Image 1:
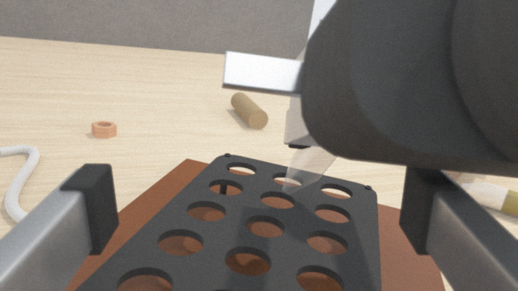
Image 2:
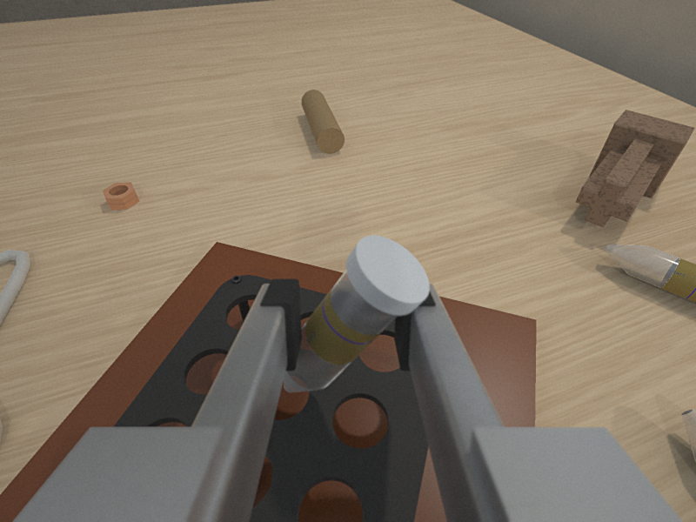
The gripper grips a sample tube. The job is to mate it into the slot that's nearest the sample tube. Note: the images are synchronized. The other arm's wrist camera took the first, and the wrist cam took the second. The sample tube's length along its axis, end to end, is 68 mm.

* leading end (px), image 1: (285,191)
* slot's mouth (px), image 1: (277,199)
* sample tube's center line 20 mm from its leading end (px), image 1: (308,163)
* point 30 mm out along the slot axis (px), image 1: (287,148)
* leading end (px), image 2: (289,386)
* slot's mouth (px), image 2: (281,393)
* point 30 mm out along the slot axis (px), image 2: (271,347)
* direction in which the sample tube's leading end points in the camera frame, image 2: [-0.48, 0.64, 0.60]
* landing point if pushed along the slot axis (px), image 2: (291,393)
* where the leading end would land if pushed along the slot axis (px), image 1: (283,200)
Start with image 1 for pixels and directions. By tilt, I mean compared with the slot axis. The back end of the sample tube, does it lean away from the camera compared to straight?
Yes
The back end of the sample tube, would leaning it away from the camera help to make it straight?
No
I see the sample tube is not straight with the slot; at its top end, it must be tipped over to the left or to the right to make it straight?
It must be tipped to the left.
